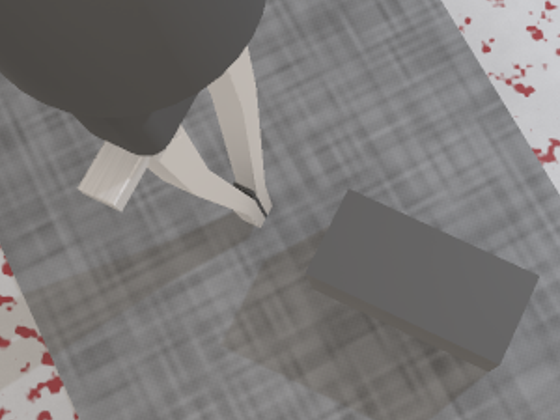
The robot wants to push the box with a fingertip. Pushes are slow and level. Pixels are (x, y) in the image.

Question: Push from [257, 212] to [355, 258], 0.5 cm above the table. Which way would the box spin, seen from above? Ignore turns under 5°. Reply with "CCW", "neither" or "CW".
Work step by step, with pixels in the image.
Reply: In the image, it goes mostly right.
The center of mass is at [420, 283]. Projected to the push's height, it's at [419, 288].
The push's line passes through the center of mass.
Pushing right, through the center of mass, slides it with almost no turn.
Answer: neither
